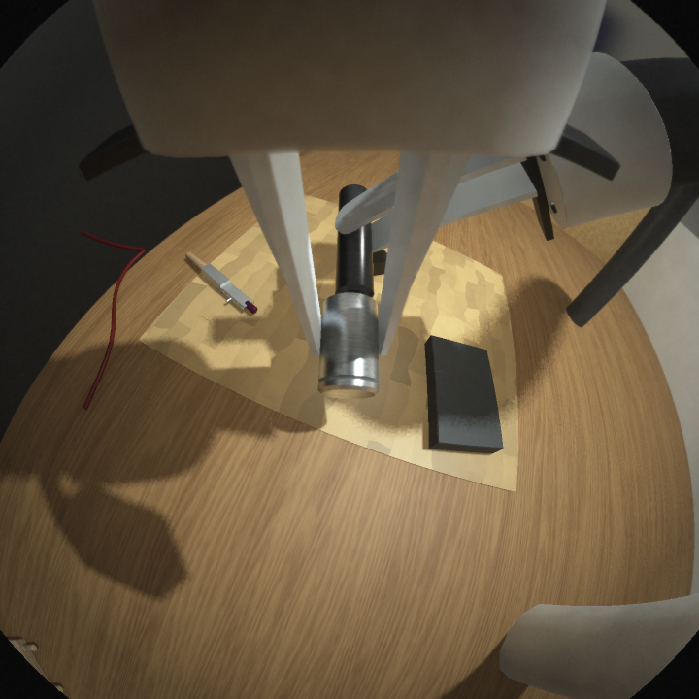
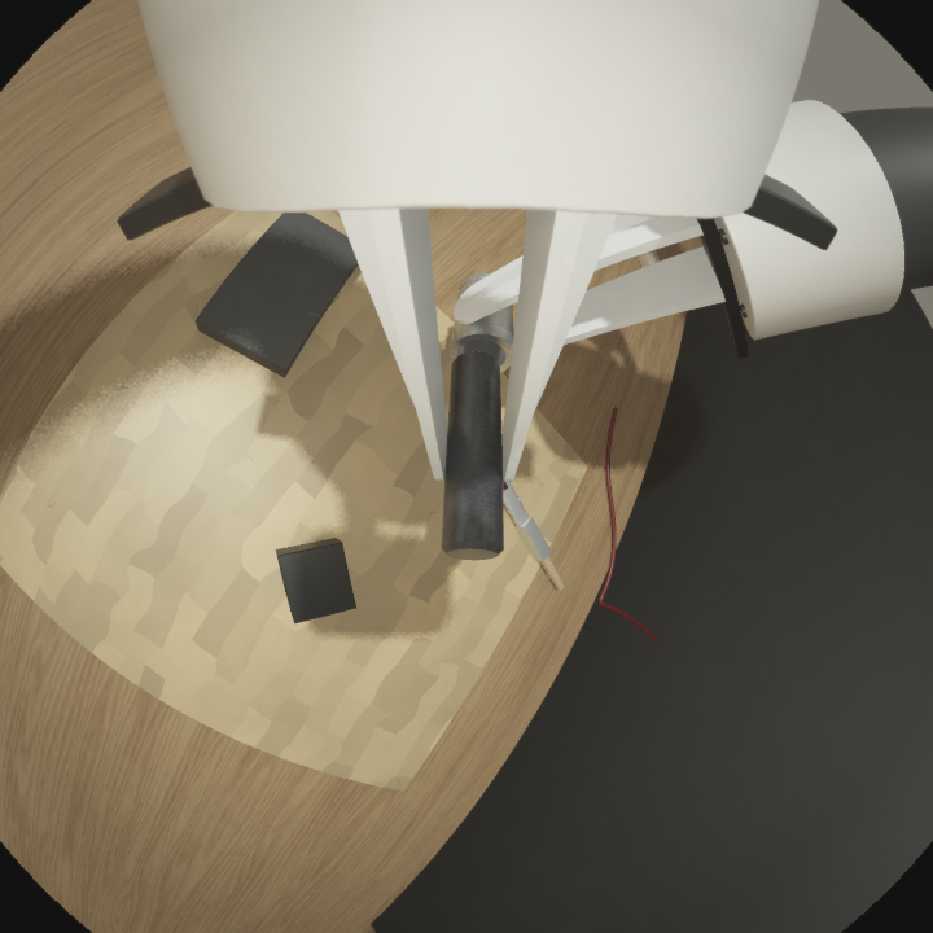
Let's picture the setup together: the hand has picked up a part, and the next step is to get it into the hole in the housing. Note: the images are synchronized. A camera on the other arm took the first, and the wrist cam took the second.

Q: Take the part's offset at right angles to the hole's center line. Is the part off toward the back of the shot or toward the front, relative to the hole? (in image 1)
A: Toward the back
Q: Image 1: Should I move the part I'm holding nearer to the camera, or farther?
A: I should move it nearer.
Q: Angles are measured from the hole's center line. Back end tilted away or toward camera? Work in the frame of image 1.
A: toward
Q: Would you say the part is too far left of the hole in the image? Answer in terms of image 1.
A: No
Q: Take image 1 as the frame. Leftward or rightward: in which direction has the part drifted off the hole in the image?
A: Rightward
